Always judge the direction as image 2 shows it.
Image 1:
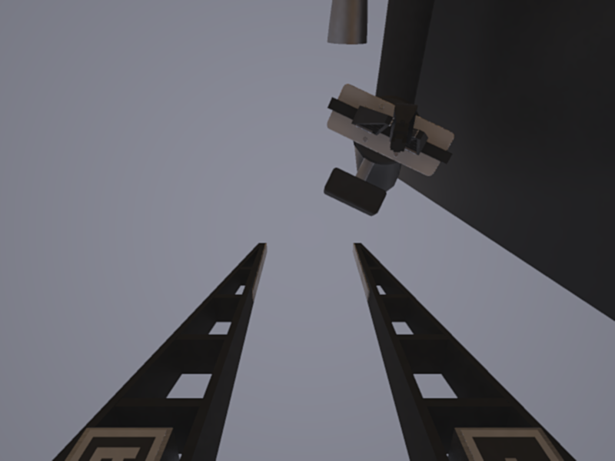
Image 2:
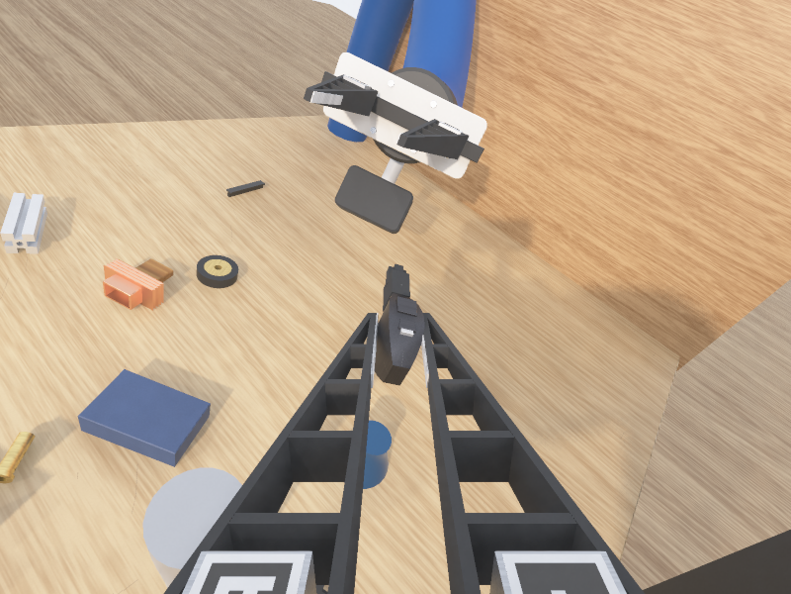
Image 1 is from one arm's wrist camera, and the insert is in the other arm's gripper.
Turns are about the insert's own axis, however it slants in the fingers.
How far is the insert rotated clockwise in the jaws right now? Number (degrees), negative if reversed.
19
